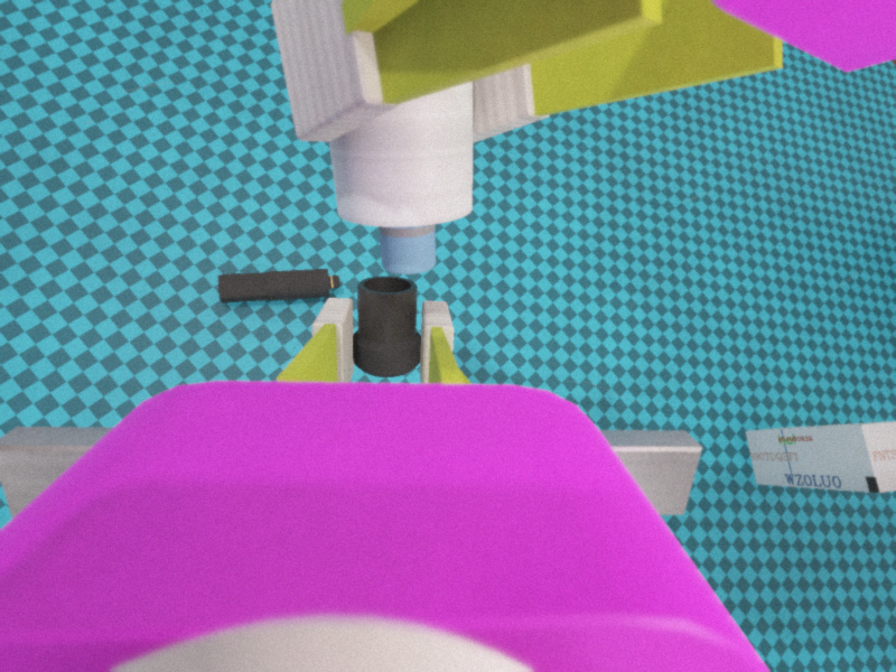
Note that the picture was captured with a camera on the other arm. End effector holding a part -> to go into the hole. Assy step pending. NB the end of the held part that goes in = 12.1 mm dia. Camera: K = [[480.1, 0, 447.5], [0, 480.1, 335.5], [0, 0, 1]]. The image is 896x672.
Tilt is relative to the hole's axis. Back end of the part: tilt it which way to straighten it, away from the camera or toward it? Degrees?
Away from the camera, 3°
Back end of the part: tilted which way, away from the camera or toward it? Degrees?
Toward the camera, 3°
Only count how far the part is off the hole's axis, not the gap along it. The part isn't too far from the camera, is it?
No, it isn't.
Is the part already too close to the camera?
Yes
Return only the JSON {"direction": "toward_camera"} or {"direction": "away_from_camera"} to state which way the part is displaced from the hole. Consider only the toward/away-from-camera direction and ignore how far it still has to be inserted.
{"direction": "toward_camera"}
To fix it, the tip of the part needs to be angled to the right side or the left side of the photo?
It needs to be angled to the left side.
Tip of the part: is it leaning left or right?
Right.
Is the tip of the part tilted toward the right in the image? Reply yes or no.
yes
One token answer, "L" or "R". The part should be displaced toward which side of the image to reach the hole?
L
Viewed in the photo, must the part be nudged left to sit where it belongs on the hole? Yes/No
Yes
